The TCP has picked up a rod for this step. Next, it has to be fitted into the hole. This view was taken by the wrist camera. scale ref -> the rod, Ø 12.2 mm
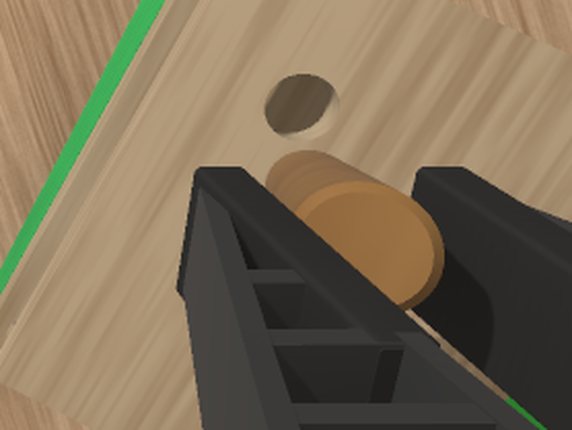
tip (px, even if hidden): [309, 189]
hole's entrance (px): [301, 107]
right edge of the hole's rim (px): [339, 109]
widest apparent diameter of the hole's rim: 76 px
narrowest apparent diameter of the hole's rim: 67 px
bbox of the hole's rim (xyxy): [264, 73, 339, 141]
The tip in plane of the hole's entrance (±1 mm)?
no
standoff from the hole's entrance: 29.0 mm
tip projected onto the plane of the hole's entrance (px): [250, 139]
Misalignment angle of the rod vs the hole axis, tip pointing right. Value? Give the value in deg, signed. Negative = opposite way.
15.9
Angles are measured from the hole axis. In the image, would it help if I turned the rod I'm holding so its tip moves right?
No
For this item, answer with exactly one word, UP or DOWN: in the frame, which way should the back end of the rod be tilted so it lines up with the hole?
DOWN
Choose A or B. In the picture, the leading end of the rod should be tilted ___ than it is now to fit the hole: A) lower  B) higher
B
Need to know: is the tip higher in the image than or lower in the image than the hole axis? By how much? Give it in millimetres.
6.3 mm lower
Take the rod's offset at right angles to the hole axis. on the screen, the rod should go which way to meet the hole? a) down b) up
b
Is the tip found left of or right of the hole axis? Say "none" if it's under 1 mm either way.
left
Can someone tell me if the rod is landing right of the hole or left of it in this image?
It's landing left of it.
